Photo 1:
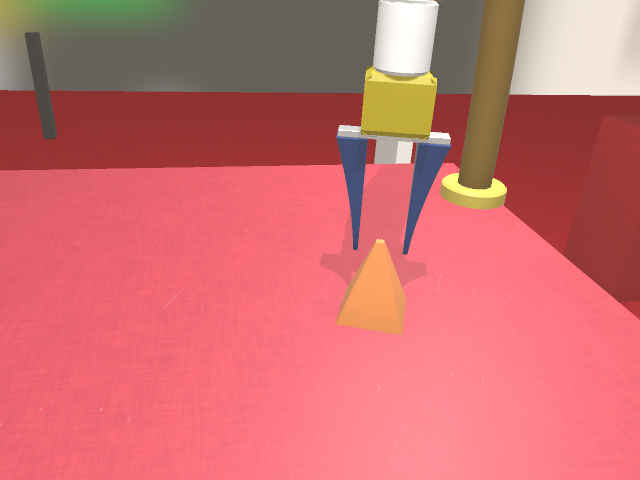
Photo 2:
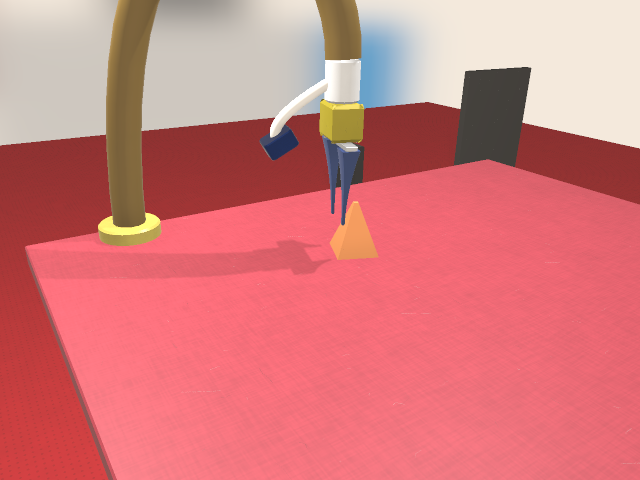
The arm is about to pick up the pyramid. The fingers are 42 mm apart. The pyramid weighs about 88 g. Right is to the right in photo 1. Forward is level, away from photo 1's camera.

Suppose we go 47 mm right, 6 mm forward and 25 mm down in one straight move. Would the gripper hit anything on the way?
No.
